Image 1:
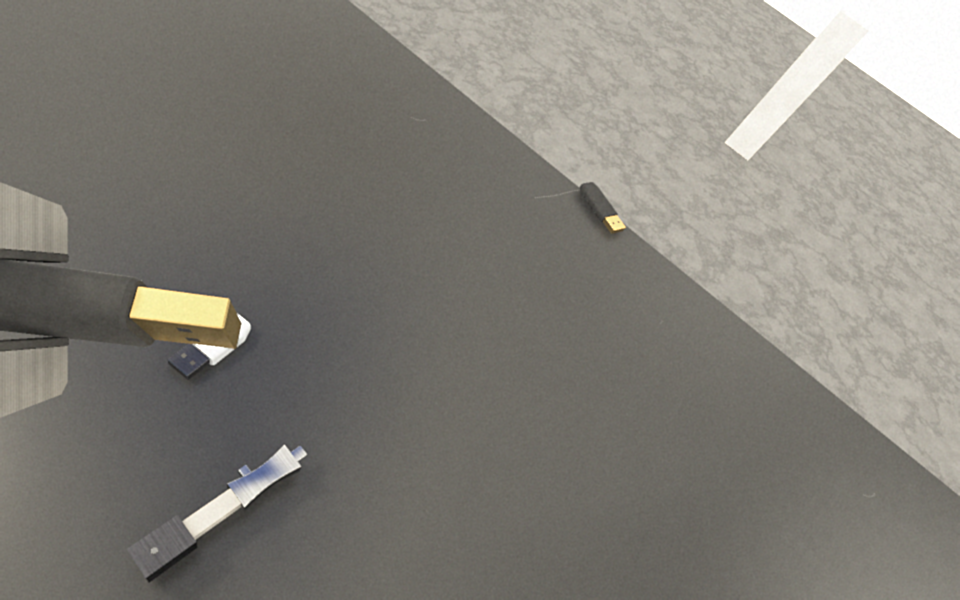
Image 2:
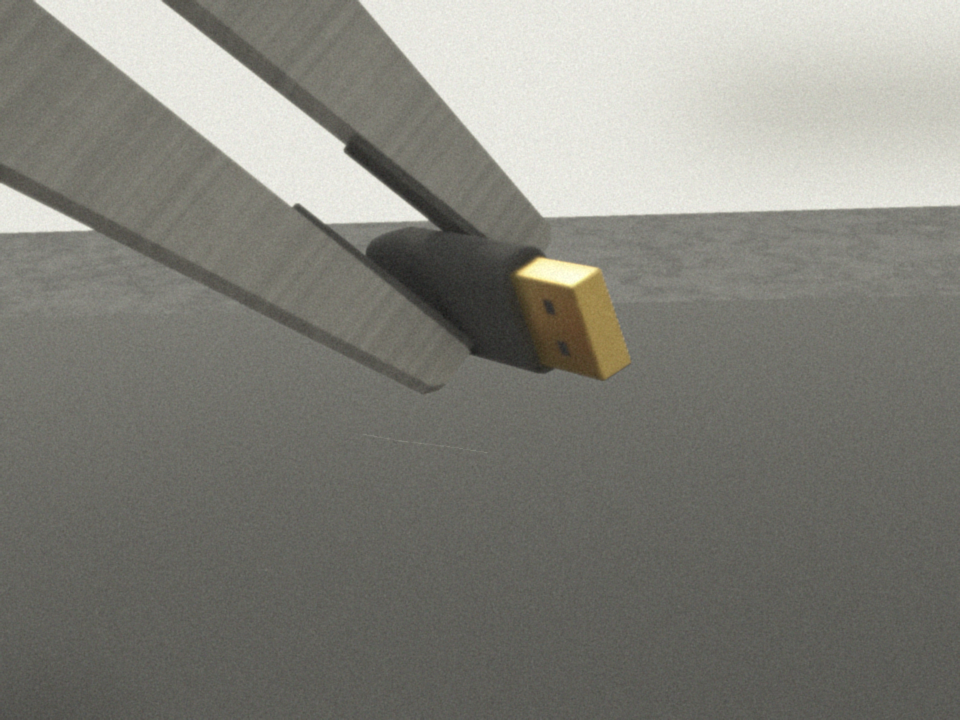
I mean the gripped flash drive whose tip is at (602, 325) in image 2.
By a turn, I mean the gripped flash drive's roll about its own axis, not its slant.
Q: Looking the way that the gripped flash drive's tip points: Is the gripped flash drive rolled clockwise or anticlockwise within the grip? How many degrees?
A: anticlockwise, 19 deg
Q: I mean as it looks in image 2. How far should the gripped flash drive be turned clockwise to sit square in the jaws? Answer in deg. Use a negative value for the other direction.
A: -19
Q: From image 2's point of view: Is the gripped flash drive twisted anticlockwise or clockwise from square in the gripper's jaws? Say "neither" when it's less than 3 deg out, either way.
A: clockwise
